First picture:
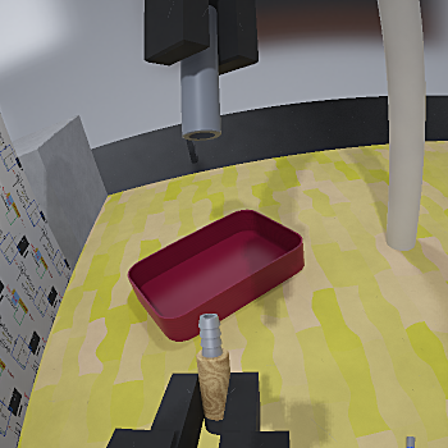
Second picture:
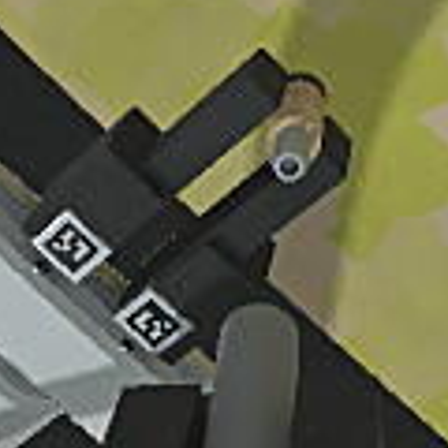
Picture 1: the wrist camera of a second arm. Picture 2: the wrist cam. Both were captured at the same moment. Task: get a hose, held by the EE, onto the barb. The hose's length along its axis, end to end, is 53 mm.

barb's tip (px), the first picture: (208, 316)
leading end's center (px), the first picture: (201, 135)
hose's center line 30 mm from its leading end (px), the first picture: (199, 62)
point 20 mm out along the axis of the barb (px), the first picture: (204, 266)
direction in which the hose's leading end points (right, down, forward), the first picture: [0.06, 0.97, 0.22]
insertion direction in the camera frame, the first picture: [0.04, 0.95, 0.31]
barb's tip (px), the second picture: (289, 167)
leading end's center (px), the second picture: (259, 338)
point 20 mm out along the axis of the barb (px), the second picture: (283, 202)
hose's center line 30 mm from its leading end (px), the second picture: (253, 428)
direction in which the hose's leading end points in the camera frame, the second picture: [-0.06, -0.32, 0.94]
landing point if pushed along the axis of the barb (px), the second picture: (284, 185)
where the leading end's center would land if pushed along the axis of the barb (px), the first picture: (213, 319)
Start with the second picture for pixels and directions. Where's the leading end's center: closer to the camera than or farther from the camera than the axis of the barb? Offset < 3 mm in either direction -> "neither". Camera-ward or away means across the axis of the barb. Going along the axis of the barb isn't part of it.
farther
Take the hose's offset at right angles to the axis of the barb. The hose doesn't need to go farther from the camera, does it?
No, it doesn't.
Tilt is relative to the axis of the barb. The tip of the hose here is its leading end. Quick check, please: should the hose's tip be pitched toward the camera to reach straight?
Yes
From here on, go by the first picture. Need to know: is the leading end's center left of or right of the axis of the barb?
right
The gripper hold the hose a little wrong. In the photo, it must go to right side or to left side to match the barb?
Left side
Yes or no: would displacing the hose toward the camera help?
No
